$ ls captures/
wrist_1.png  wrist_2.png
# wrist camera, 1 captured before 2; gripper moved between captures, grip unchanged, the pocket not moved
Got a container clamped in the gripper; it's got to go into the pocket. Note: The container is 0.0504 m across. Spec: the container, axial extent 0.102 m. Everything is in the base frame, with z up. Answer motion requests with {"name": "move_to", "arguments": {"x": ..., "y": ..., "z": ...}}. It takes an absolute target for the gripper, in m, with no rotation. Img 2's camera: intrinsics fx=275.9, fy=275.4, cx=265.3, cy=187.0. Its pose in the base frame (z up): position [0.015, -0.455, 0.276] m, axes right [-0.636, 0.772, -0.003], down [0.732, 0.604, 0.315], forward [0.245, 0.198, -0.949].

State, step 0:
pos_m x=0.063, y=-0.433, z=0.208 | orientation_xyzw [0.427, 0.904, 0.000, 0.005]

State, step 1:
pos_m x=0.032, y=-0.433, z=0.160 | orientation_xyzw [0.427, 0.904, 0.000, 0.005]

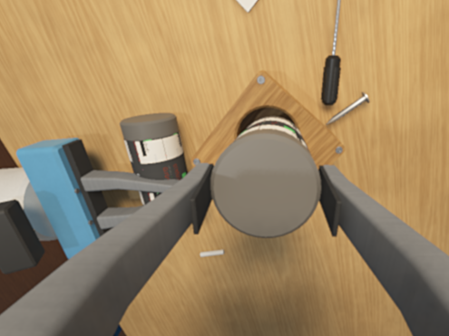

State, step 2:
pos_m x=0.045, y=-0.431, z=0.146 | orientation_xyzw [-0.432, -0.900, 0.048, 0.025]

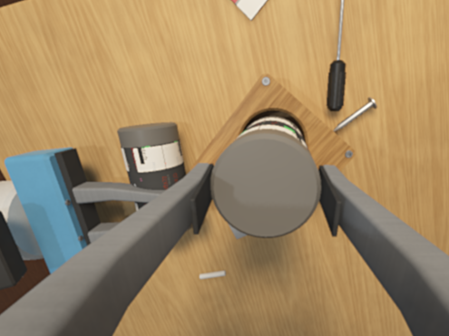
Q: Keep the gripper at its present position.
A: {"name": "move_to", "arguments": {"x": 0.045, "y": -0.431, "z": 0.146}}
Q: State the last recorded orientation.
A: [-0.432, -0.900, 0.048, 0.025]
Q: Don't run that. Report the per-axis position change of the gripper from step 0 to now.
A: x=-0.018, y=0.002, z=-0.062
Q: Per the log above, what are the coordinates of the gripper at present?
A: x=0.045, y=-0.431, z=0.146
